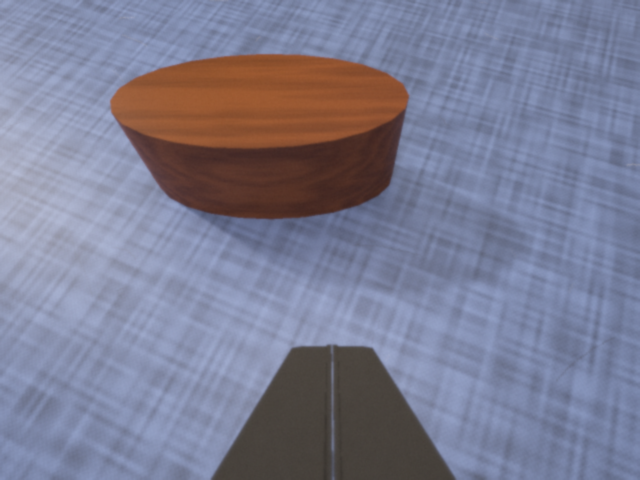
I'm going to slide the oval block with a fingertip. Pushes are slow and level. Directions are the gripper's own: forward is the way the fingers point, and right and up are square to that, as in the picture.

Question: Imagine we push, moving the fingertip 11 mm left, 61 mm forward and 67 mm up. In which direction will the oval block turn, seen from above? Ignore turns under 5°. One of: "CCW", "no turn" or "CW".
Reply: CCW

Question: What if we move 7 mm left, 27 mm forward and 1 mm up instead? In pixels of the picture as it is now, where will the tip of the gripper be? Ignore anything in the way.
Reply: (307, 300)

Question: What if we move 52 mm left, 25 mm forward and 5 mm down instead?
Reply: (145, 322)

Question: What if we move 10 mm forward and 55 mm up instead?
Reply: (330, 84)

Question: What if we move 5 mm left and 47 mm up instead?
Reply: (301, 126)

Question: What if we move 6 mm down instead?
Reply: (332, 378)
